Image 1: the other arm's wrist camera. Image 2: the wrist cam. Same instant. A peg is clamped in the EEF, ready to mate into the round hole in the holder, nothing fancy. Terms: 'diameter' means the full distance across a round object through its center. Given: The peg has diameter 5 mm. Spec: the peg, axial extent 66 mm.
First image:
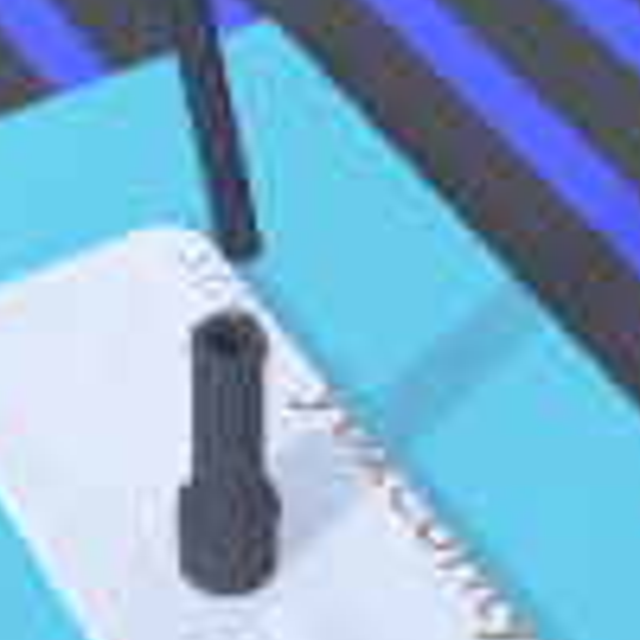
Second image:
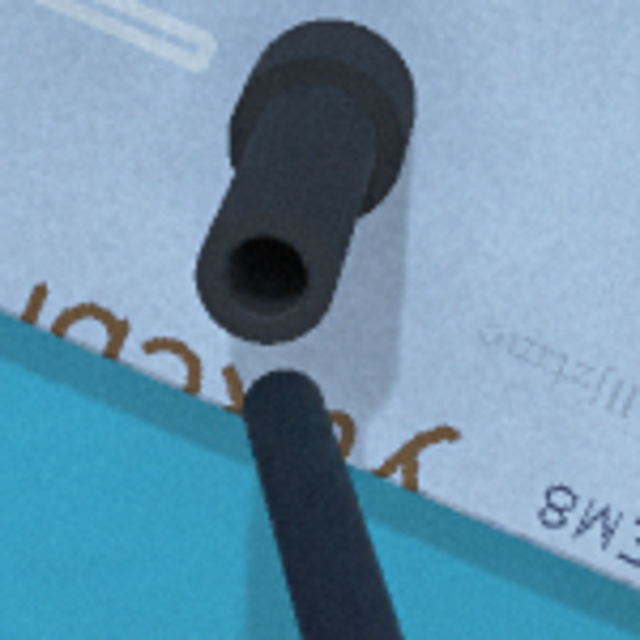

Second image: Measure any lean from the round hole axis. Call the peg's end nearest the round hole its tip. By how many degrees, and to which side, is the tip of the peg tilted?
13° to the left
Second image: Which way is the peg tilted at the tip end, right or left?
Left
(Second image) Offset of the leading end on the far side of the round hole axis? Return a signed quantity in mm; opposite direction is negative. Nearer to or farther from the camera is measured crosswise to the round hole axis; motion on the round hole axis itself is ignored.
4.2
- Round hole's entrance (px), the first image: [228, 338]
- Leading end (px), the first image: [241, 251]
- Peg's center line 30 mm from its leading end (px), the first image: [193, 27]
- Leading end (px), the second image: [283, 407]
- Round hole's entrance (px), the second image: [265, 277]
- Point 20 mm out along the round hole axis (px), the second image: [221, 394]
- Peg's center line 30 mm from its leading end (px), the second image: [350, 632]
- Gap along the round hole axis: 8.8 mm
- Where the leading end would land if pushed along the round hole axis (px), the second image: [299, 356]
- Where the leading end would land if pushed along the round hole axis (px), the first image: [240, 305]
